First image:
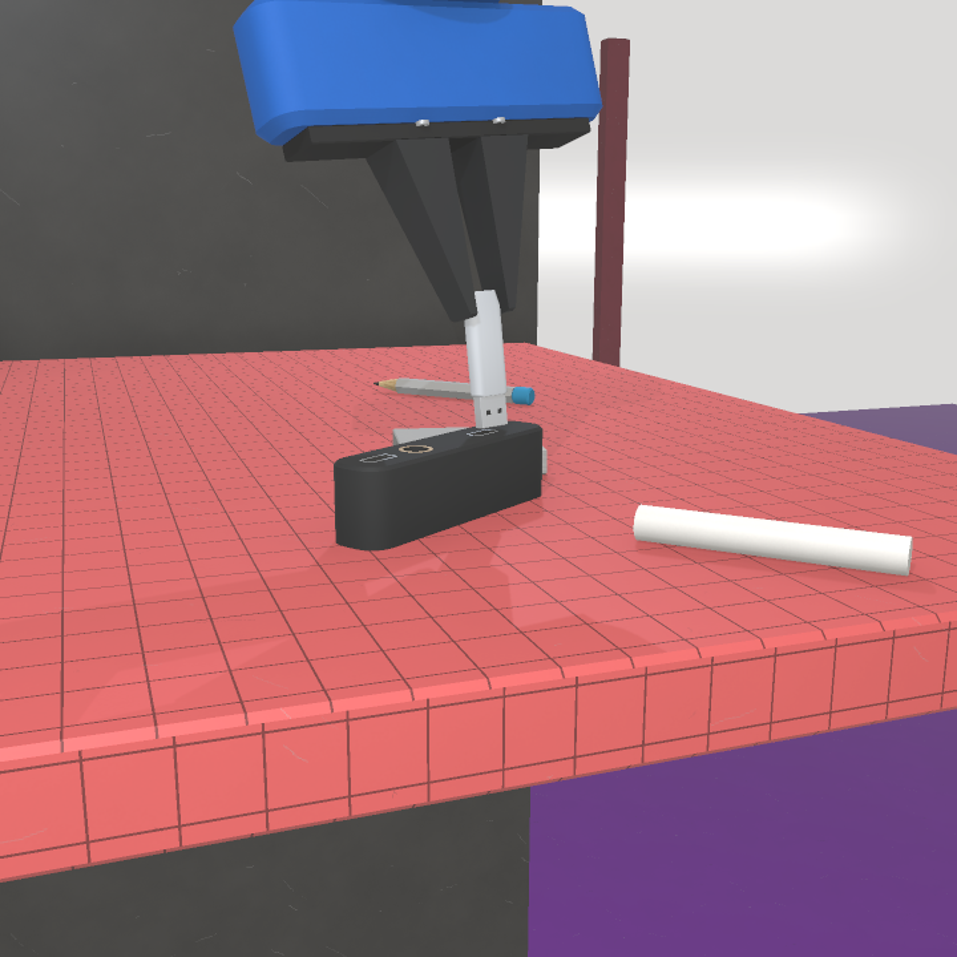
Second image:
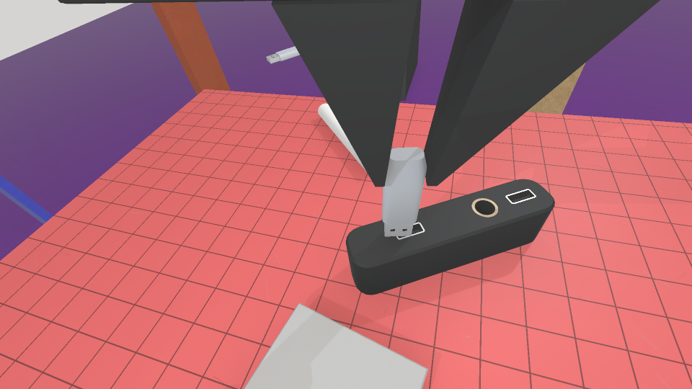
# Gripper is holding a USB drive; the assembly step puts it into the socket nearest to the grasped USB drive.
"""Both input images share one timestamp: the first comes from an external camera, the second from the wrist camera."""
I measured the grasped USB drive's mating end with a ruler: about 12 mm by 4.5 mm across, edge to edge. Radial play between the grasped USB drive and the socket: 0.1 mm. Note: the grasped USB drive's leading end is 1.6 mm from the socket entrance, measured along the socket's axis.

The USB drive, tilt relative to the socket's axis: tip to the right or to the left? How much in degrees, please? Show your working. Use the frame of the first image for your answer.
Tip at [491, 426]
50 mm back along its center line: [480, 293]
If it were straight, that would be at [492, 292]
The difference has a component of 12.3 px to the left
At about 2.7 px/mm, that's 12.3 / 2.7 = 4.6 mm
Its top leans asin(4.6 / 50) = 5° that way, so its tip points to the right
Answer: 5 degrees right
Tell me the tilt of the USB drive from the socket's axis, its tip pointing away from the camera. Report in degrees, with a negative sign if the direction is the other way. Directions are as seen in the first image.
-4
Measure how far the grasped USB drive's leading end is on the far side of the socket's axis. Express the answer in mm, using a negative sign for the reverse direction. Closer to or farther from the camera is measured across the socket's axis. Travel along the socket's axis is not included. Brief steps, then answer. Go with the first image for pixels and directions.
The first image: tip at [491, 426], socket at [482, 432]
The second image: tip at [397, 232], socket at [409, 230]
Let g be the gap along the axis, d the offset away from the first image's camera, and s the offset to the right in the first image
s ≈ 3.5 mm
In the first image it looks 2.4 mm out along the axis: 0.98 g + 0.18 d = 2.4
In the second image it looks -1.1 mm out along the axis: 0.59 g - 0.72 d + 0.36 s = -1.1
Solving: g = 1.6 mm, d = 4.6 mm
Answer: +4.6
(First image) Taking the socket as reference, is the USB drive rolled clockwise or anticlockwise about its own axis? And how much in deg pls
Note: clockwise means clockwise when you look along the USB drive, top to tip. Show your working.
Across its tip, its midline runs from [479, 428] to [504, 424]
Matched to the socket, that would run from [482, 428] to [501, 424]
So it's rolled about 17° clockwise
Answer: 17 degrees clockwise
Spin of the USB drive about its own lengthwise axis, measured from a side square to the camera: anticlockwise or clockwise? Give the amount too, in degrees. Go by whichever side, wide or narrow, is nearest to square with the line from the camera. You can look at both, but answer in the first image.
36 degrees anticlockwise
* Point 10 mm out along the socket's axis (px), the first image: [482, 406]
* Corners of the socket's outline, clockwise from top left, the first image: [467, 434], [487, 429], [497, 431], [478, 435]
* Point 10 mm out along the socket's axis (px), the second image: [410, 217]
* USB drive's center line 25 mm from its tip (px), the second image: [401, 200]
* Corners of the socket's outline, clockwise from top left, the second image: [394, 230], [419, 223], [423, 230], [398, 238]
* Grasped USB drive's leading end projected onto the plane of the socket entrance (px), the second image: [397, 234]
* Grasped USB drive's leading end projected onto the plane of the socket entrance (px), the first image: [491, 430]
